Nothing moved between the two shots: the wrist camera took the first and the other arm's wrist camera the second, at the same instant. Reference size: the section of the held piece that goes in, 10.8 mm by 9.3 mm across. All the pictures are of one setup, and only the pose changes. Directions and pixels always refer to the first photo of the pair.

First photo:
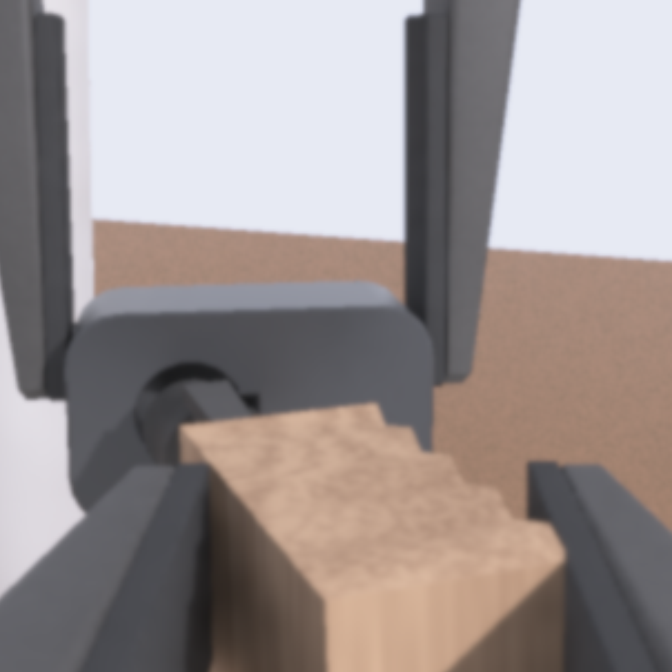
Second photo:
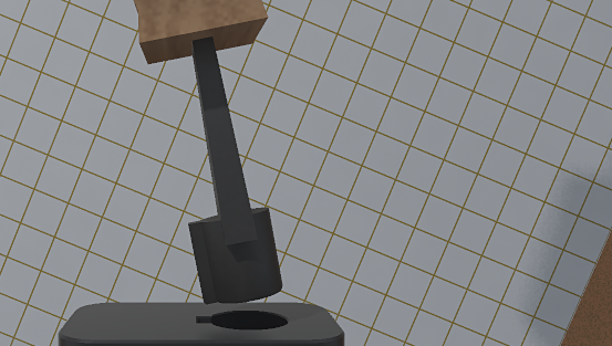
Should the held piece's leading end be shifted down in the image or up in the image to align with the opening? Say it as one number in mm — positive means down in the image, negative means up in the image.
-0.1
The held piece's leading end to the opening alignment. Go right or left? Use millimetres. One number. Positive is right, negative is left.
0.1
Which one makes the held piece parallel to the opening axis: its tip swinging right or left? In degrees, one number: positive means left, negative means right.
-11
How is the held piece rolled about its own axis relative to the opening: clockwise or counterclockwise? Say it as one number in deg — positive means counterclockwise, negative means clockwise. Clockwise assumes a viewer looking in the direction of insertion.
1
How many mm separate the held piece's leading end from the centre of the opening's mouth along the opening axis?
3.5 mm

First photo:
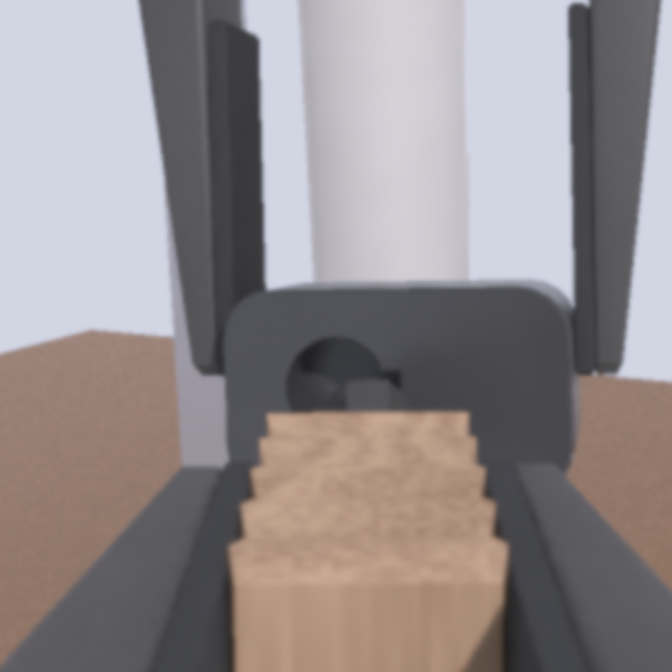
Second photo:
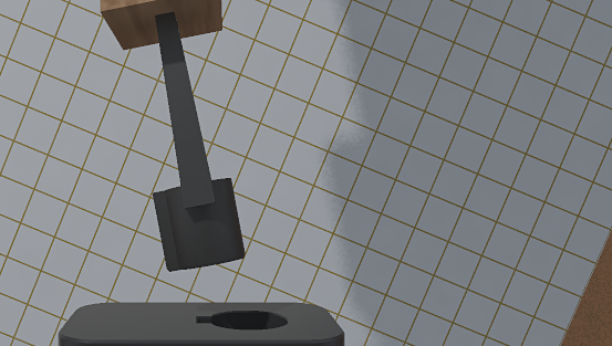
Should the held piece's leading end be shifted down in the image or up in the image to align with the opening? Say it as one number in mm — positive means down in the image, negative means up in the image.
-2.4
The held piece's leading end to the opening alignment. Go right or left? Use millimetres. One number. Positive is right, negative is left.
-4.9
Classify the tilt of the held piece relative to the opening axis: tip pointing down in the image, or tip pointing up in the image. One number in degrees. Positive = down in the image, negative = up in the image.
-6
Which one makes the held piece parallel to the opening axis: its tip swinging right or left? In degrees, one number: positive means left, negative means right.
-11
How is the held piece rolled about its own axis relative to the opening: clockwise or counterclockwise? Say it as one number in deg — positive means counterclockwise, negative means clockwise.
-2
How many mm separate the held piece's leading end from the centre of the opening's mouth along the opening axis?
7.2 mm

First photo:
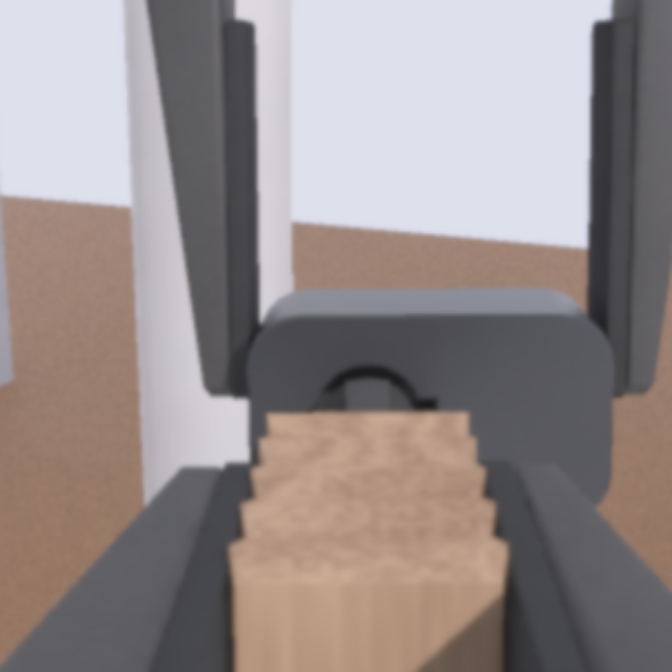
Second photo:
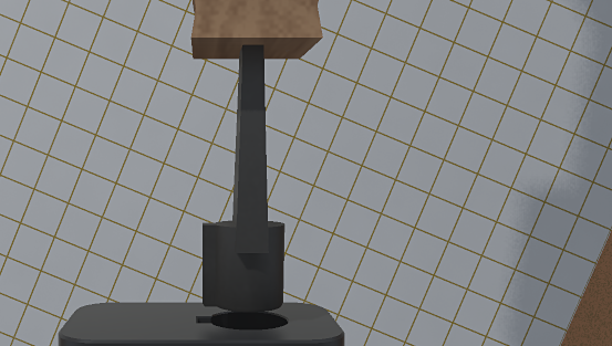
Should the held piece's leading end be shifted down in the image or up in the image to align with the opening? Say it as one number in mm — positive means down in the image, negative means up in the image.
0.0
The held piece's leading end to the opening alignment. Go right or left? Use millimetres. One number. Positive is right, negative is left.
0.0
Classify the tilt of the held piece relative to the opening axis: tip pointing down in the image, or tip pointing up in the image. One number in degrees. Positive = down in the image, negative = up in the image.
0
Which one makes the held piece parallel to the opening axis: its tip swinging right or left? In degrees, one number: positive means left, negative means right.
0
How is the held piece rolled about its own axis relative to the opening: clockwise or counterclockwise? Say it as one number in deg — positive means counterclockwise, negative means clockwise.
0
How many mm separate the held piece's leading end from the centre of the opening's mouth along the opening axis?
2.1 mm

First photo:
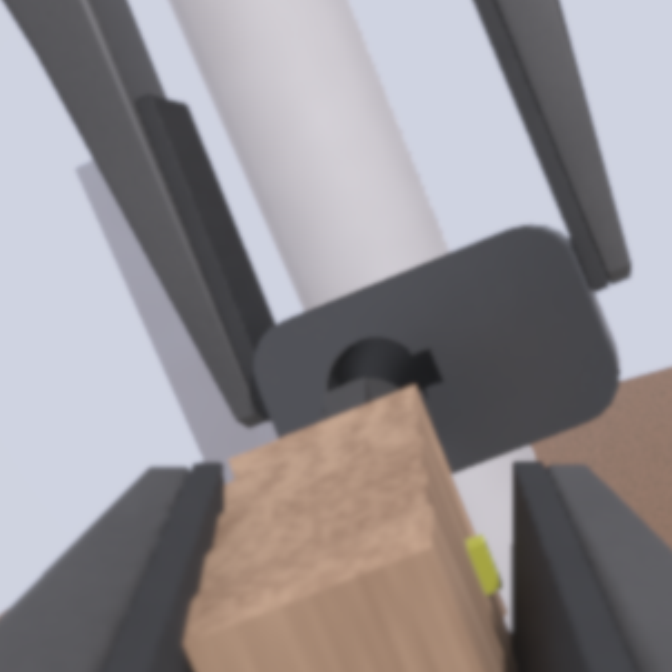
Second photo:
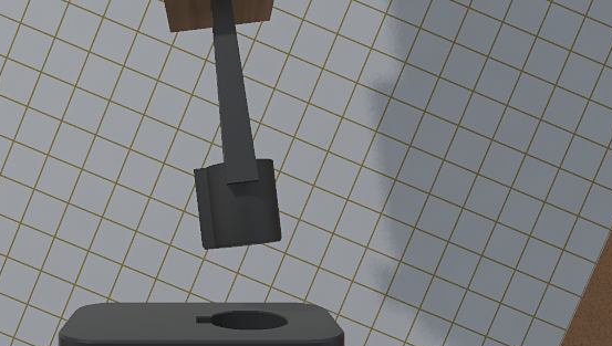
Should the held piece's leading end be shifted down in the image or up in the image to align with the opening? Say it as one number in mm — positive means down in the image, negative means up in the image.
-2.2
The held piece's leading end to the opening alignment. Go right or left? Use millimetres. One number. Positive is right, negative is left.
-0.8
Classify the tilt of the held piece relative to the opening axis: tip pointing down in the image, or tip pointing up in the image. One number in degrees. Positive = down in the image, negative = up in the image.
-6
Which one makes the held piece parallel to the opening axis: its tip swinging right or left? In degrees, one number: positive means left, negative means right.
-10
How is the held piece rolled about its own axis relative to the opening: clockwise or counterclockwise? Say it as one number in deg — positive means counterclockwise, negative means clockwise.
-1
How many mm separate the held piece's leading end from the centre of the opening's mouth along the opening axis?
9.9 mm

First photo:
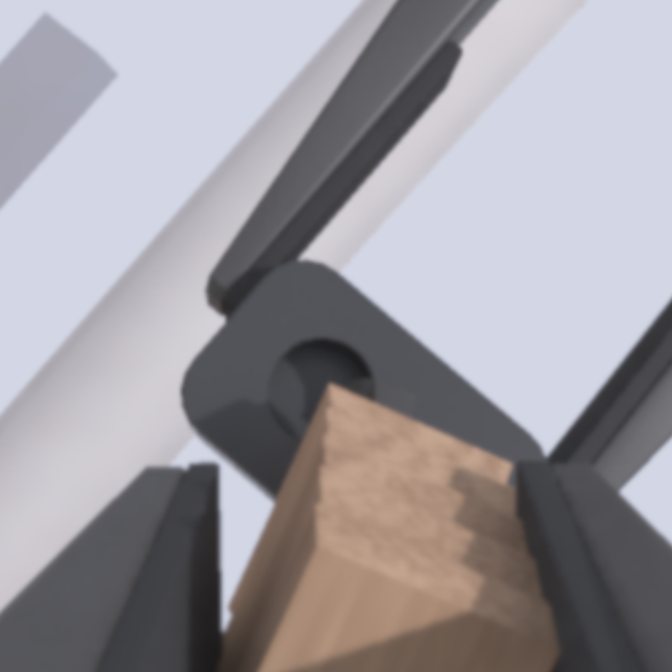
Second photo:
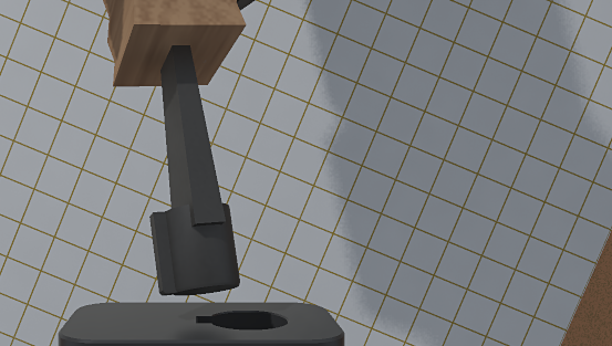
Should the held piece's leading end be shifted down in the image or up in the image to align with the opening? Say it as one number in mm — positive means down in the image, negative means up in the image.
-3.6
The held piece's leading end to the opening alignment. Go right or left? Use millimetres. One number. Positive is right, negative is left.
-4.4
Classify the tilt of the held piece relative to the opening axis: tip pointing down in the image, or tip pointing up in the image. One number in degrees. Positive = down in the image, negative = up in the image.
-18
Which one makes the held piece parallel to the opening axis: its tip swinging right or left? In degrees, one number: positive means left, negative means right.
5
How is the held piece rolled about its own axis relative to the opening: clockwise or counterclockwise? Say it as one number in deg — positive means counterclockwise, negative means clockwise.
16
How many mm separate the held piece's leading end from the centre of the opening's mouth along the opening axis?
4.0 mm
